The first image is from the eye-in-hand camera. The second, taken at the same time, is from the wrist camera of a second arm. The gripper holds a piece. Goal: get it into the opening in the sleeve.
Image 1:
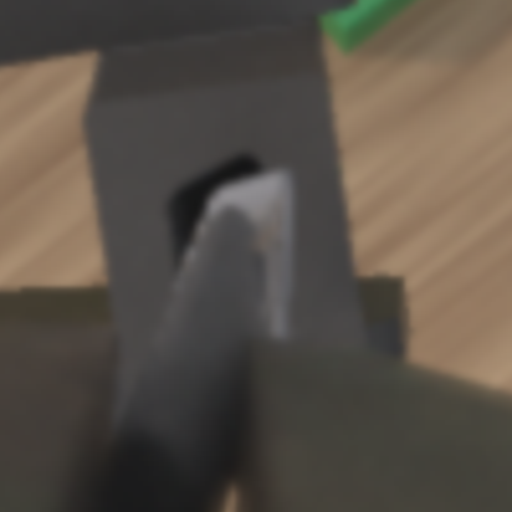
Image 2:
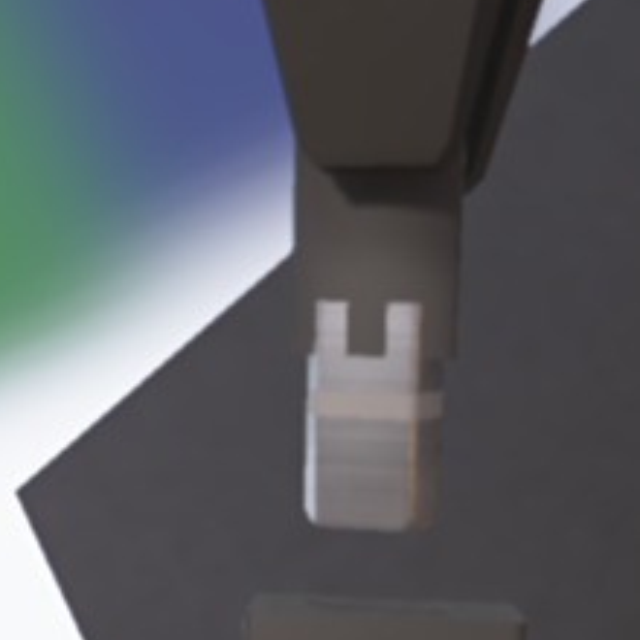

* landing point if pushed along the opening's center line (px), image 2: [362, 604]
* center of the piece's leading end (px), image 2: [365, 525]

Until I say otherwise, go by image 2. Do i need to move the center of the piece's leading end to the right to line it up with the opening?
yes

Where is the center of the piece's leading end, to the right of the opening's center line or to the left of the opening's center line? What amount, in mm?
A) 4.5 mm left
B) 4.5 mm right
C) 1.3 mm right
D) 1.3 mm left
D
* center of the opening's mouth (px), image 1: [228, 258]
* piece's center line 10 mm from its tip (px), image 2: [371, 352]
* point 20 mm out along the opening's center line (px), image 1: [225, 404]

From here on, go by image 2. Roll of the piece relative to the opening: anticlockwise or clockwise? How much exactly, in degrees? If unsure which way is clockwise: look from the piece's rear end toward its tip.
10 deg clockwise
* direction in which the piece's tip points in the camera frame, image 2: [-0.02, 0.98, 0.22]
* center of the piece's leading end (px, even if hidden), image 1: [251, 254]
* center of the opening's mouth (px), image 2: [384, 607]

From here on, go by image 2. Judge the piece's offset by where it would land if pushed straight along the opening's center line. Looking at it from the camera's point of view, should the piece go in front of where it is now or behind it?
front
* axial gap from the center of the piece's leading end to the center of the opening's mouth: 4.7 mm
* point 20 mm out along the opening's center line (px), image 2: [401, 257]
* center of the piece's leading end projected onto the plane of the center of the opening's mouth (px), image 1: [251, 226]
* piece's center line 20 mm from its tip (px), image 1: [197, 408]

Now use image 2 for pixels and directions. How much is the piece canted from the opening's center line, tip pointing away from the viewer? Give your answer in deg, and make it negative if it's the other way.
6
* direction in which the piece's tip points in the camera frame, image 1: [0.20, -0.21, 0.96]

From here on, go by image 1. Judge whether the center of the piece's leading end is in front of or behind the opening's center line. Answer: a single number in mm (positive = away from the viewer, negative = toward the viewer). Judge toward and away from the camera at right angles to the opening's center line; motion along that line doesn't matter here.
-1.5

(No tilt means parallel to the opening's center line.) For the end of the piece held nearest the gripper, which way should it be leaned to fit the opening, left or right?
right

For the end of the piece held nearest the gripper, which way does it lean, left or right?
left
